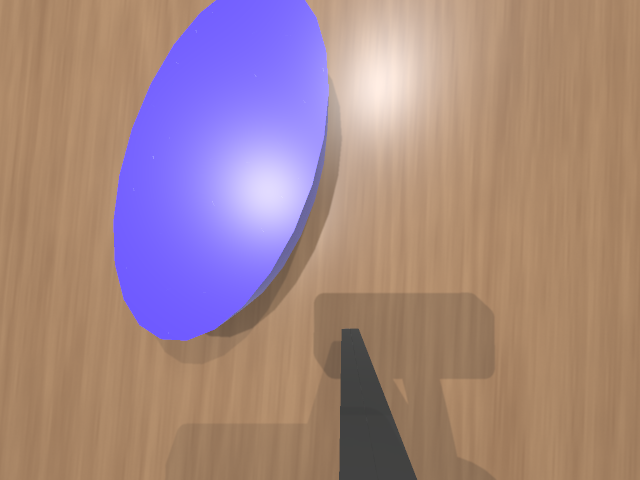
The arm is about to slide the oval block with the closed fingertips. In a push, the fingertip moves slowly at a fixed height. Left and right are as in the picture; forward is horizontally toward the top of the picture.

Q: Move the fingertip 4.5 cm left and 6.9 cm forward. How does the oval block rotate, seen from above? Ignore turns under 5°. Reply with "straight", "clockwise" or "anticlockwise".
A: straight

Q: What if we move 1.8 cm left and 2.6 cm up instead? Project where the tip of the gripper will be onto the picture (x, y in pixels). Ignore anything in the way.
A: [304, 360]

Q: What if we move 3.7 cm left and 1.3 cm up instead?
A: [255, 347]
